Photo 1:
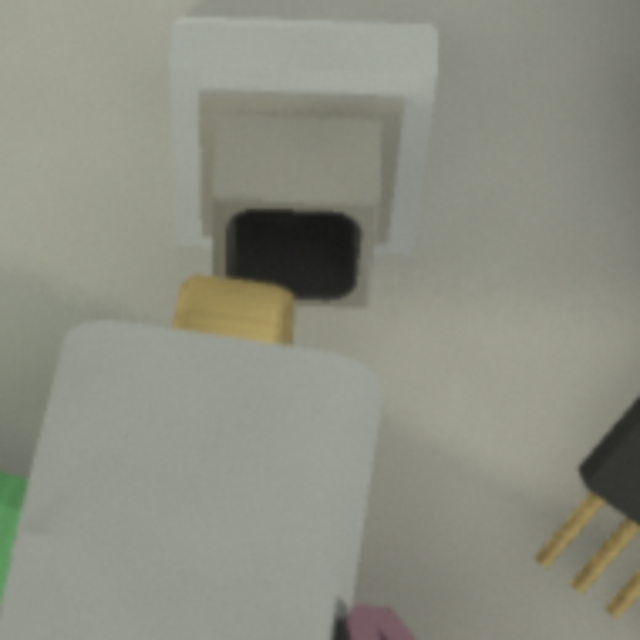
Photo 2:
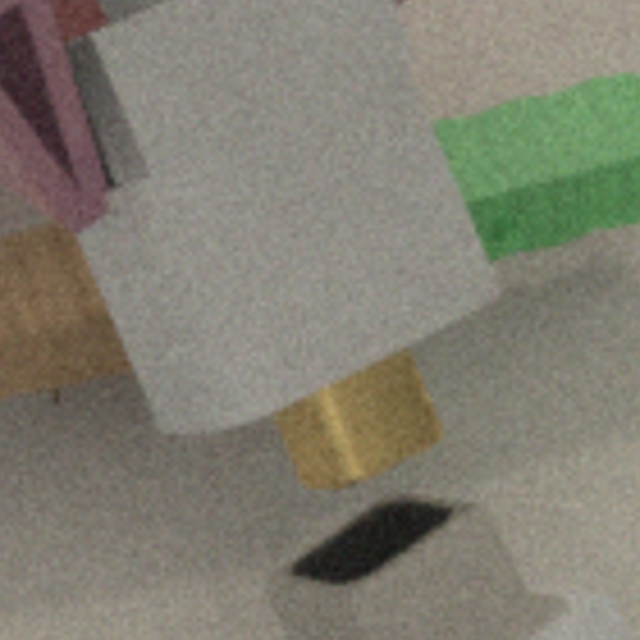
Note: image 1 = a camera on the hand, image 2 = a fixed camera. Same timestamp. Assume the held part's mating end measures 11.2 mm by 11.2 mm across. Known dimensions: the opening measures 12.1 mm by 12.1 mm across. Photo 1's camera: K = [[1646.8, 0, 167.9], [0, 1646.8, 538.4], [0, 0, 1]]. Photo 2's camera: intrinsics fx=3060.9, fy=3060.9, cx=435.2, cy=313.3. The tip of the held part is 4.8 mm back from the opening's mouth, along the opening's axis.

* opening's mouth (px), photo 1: [292, 256]
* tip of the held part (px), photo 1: [238, 310]
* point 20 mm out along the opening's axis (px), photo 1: [282, 422]
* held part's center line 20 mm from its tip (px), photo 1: [202, 491]
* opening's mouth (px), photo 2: [371, 541]
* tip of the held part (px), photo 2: [375, 463]
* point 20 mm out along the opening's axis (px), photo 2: [274, 343]
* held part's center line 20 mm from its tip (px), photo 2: [287, 257]
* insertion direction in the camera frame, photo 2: [0.41, 0.87, 0.28]
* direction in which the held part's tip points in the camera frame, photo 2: [0.39, 0.91, 0.13]
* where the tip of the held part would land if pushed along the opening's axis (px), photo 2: [397, 509]
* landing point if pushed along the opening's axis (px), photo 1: [241, 273]
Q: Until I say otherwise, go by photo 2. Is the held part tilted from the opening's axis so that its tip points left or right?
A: left
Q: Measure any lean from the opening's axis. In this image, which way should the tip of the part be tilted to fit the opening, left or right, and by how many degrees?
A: Right, 2.6 degrees
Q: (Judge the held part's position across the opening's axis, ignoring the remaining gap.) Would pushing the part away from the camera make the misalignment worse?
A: Yes
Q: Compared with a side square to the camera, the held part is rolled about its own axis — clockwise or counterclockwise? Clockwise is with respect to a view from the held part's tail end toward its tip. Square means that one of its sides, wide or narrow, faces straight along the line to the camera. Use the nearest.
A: counterclockwise
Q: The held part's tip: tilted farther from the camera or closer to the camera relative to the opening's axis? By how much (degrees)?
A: 8.5 degrees closer
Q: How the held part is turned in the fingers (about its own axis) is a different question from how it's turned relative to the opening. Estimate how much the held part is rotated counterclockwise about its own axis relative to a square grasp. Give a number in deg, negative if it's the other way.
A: 1.2
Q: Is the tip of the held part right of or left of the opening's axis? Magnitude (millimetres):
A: 3 mm right
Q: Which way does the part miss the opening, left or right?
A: right
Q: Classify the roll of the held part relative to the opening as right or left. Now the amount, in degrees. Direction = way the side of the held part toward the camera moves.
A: 1.7 degrees left
